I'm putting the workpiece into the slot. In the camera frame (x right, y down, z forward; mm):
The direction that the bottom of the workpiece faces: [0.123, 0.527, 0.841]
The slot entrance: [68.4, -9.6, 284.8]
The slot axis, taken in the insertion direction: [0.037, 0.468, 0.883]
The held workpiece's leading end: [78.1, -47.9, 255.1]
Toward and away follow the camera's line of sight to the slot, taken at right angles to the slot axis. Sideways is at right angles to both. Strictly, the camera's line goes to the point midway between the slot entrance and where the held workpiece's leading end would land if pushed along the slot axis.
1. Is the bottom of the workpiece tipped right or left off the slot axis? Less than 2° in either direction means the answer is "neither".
right
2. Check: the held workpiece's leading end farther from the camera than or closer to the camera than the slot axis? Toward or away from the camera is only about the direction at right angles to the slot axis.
farther
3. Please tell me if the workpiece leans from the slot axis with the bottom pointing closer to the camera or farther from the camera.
closer
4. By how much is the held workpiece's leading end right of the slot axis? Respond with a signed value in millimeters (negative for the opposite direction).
3
